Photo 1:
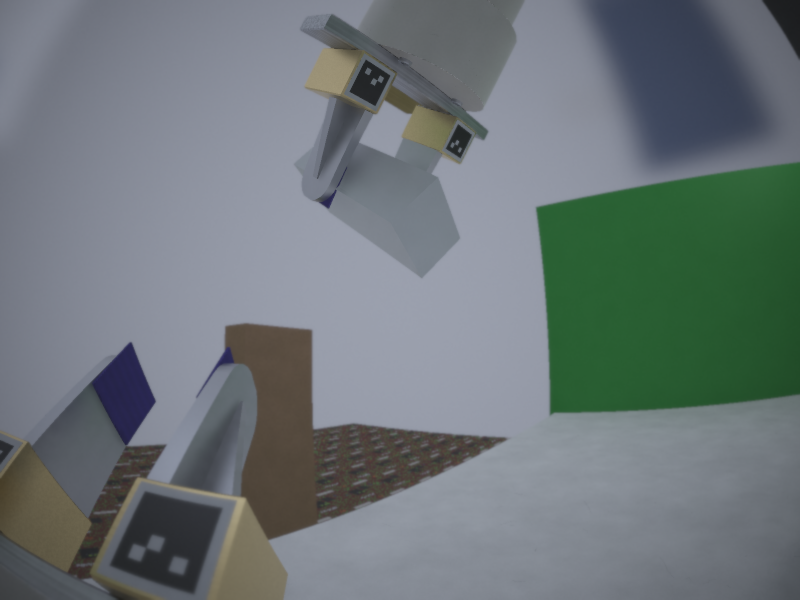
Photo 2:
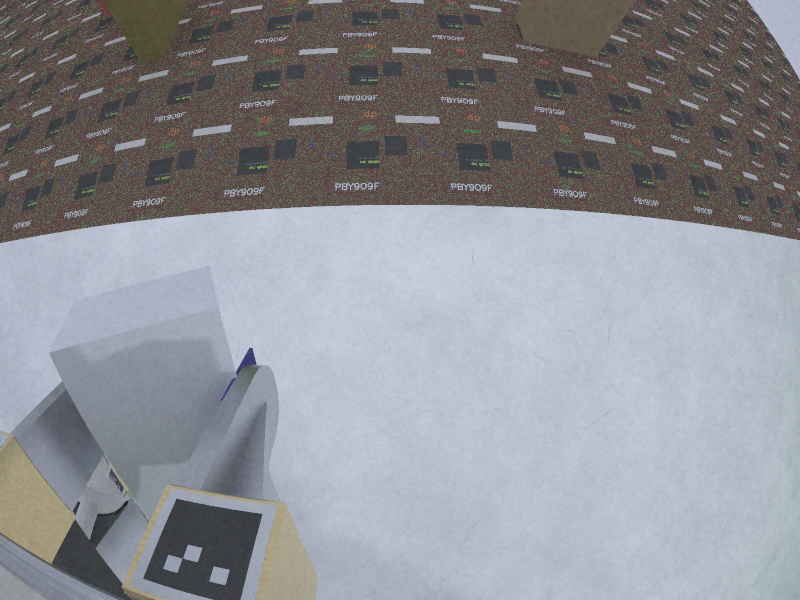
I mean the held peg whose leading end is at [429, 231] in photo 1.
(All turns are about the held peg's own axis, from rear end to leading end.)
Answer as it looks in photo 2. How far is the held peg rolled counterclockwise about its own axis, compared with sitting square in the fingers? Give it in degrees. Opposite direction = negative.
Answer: 30

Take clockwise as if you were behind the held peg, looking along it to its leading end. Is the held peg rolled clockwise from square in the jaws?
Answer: no
